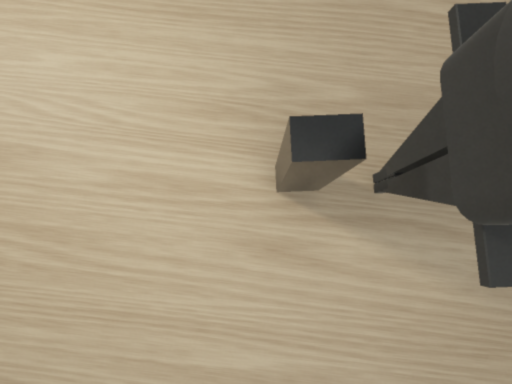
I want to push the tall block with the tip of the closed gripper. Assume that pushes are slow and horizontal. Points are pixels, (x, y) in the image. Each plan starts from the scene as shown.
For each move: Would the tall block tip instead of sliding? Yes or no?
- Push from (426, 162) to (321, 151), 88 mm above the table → Yes
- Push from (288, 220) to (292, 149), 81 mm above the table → Yes
